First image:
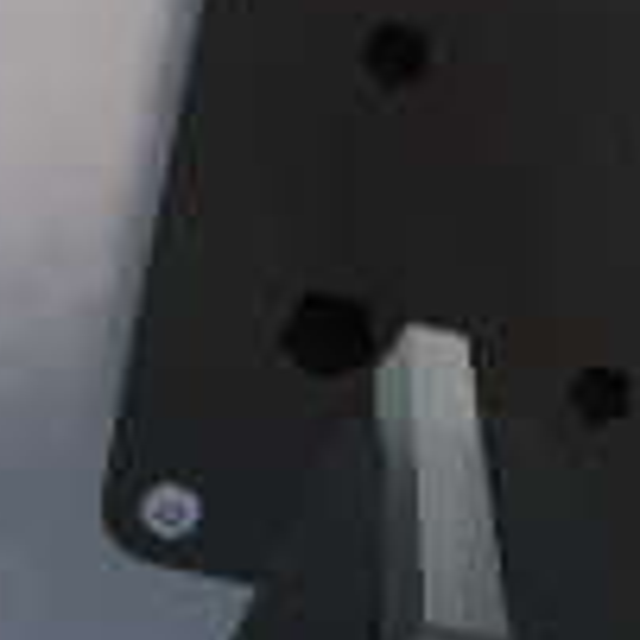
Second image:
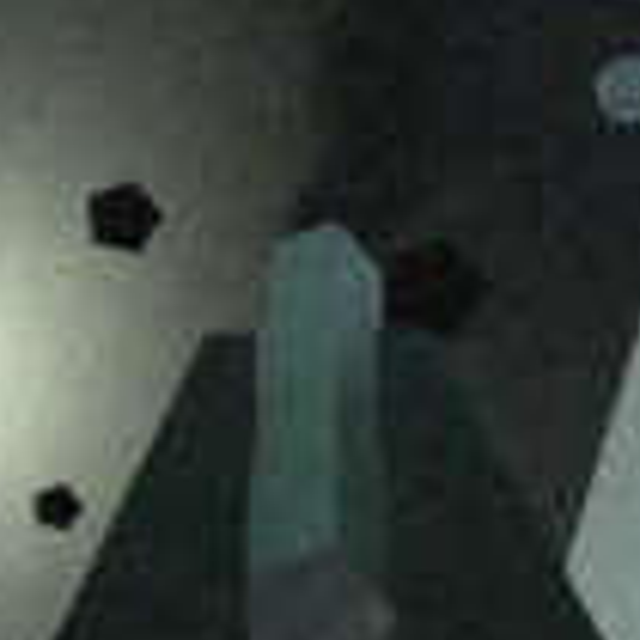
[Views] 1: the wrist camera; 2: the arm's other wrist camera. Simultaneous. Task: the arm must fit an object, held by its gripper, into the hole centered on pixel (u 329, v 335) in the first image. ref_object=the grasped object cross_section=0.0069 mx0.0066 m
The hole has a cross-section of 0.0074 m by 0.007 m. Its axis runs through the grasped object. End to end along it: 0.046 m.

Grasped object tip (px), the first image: (427, 367)
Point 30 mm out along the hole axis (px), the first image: (313, 501)
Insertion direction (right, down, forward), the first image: [-0.01, -0.34, 0.94]
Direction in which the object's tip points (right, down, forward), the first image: [-0.02, -0.34, 0.94]
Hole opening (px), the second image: (431, 289)
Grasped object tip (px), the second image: (322, 273)
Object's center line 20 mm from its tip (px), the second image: (319, 392)
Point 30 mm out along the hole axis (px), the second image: (460, 484)
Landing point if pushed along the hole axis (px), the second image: (322, 263)
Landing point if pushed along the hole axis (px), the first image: (426, 358)

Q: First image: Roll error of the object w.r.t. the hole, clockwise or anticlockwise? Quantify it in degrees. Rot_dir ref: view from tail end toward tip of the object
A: 0°

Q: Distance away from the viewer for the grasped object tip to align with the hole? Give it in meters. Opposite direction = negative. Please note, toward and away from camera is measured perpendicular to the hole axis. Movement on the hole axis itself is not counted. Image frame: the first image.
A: -0.002

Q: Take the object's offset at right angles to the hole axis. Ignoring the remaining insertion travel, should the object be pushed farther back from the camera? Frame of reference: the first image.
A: No.
